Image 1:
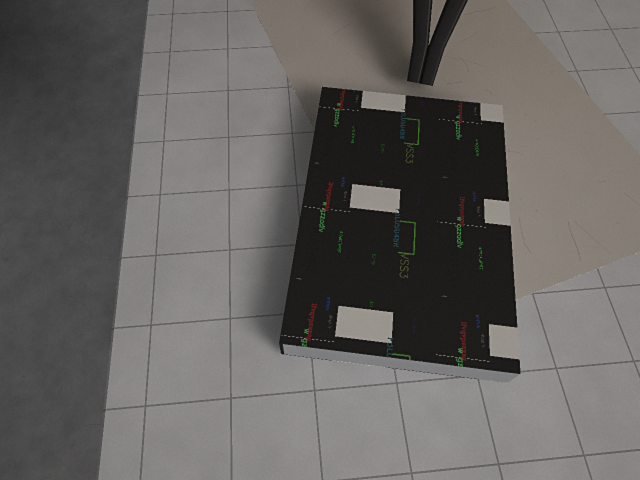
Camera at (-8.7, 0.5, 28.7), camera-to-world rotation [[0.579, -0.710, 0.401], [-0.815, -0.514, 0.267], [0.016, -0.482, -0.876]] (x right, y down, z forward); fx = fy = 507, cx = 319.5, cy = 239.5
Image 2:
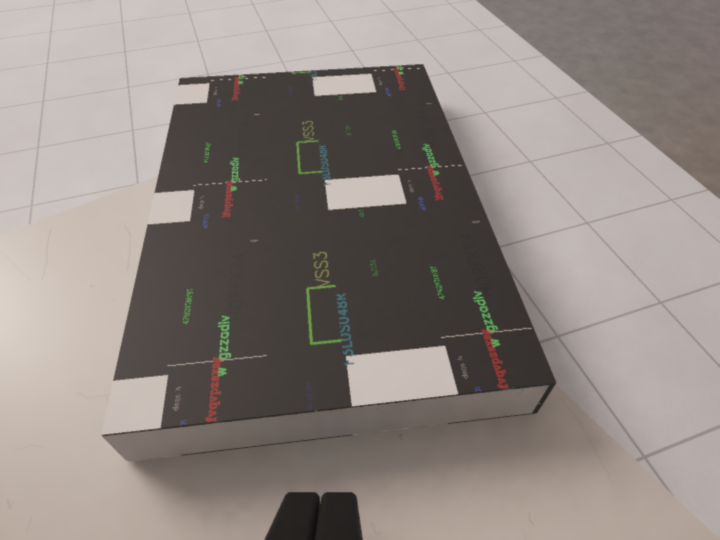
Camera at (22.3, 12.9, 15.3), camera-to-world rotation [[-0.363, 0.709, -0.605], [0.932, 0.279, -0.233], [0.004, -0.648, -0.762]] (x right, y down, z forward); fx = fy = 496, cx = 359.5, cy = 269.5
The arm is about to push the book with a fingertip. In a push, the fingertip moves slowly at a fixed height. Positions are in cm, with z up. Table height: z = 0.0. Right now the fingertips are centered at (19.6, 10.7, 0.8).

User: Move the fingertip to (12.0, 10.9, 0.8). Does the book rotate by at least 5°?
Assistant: Yes

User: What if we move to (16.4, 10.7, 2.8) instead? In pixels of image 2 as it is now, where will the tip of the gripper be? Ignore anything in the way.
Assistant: (365, 389)

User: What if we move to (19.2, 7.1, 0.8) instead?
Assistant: (212, 463)
